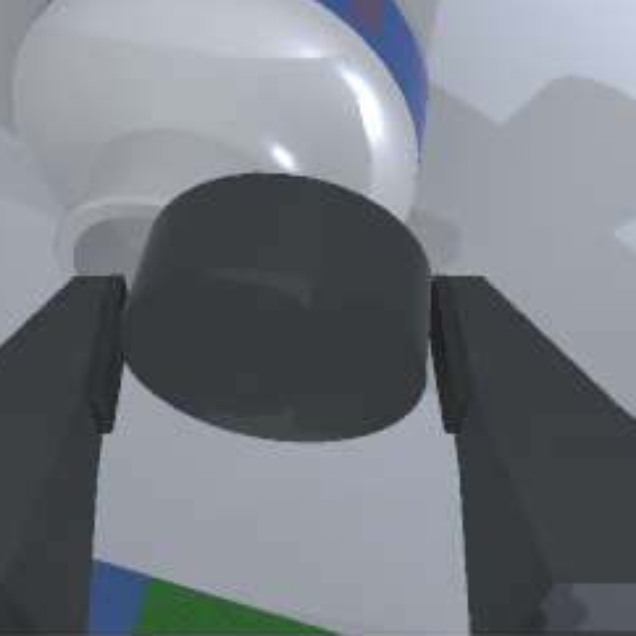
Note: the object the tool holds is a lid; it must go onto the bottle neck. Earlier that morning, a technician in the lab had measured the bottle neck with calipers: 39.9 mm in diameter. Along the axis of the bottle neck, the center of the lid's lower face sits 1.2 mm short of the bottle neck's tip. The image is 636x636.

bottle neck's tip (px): [167, 285]
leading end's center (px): [286, 277]
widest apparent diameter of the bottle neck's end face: 231 px
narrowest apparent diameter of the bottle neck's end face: 131 px
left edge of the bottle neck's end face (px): [56, 250]
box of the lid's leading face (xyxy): [148, 172, 430, 357]
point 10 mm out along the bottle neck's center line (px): [149, 333]
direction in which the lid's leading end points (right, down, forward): [0.15, -0.81, 0.57]
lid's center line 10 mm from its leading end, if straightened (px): [273, 329]
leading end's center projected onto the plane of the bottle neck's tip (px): [288, 271]
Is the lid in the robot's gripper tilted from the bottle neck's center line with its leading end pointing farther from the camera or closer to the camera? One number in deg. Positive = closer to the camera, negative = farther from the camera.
-1
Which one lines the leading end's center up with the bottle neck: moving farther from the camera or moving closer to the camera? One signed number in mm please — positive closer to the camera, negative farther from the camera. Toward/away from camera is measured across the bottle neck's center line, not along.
-13.4
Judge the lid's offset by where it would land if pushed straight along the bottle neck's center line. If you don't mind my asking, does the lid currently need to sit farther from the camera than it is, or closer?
farther
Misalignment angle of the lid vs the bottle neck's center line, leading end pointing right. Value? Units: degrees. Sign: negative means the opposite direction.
-3
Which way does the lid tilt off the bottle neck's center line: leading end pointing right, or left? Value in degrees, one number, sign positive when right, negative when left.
-3
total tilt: 3°
